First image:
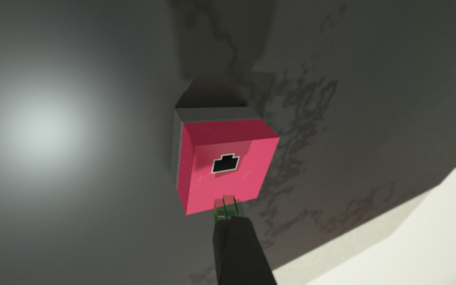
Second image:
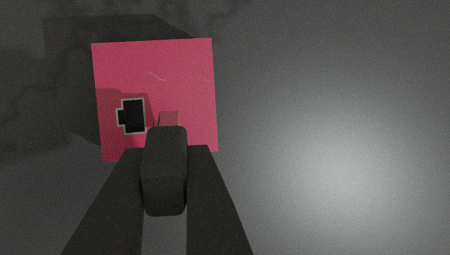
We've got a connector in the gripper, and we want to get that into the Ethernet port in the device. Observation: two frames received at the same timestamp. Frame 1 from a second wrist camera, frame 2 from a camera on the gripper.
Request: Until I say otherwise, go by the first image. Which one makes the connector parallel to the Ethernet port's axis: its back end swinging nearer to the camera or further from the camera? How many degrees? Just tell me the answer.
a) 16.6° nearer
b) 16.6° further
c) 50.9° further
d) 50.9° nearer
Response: b

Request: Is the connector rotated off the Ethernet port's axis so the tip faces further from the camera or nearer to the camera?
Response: further

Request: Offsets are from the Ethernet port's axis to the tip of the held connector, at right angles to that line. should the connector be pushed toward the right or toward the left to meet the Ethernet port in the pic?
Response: toward the right
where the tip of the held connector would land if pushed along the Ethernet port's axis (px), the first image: (215, 184)

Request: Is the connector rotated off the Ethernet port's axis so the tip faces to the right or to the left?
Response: right

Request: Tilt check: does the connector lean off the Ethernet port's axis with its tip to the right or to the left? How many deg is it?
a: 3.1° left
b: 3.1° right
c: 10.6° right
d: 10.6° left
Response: c
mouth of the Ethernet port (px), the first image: (225, 164)
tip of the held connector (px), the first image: (226, 204)
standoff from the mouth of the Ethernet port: 13.0 mm
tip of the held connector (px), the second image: (170, 125)
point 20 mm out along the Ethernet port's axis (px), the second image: (134, 122)
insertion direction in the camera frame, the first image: [-0.42, -0.58, 0.70]

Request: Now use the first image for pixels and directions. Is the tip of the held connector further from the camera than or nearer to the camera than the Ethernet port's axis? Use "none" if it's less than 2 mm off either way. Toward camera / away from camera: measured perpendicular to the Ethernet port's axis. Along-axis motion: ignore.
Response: further

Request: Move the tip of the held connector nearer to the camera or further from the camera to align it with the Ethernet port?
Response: nearer
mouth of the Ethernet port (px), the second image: (133, 116)
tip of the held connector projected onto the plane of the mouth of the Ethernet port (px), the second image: (166, 121)
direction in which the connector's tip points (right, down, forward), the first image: [-0.16, -0.46, 0.87]
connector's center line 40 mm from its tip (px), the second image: (164, 190)

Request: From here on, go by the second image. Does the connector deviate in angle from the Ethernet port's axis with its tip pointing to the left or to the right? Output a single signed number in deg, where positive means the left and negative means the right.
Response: -7.3
